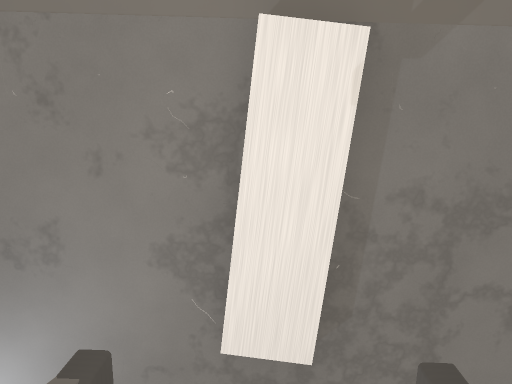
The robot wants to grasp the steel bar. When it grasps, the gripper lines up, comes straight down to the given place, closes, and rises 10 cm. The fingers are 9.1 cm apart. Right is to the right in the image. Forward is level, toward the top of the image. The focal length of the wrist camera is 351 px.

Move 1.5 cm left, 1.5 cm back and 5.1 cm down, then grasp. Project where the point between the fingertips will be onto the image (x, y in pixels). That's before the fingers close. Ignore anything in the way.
[232, 323]

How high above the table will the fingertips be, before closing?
1.7 cm

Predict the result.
The fingers miss it, and close on air.

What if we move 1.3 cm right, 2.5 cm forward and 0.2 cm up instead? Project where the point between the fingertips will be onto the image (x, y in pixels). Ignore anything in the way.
[309, 303]

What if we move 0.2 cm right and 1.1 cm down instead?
[268, 351]

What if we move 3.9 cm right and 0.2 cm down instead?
[392, 373]

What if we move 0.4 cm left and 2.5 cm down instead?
[252, 327]

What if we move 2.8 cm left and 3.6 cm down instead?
[195, 310]

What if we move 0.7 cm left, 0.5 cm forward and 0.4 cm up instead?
[239, 369]
